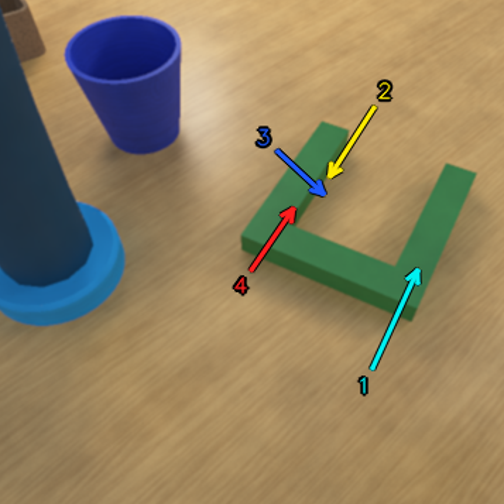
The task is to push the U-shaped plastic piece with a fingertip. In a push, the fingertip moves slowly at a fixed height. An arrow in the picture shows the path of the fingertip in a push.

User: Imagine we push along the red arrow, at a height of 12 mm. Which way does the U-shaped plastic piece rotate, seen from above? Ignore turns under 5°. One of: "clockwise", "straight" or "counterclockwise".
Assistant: clockwise

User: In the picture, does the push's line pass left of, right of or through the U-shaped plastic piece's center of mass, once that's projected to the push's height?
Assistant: Left of it

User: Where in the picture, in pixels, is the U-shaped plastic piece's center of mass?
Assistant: (355, 222)

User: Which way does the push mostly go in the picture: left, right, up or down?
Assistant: up

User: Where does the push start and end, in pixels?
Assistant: From (251, 270) to (293, 209)
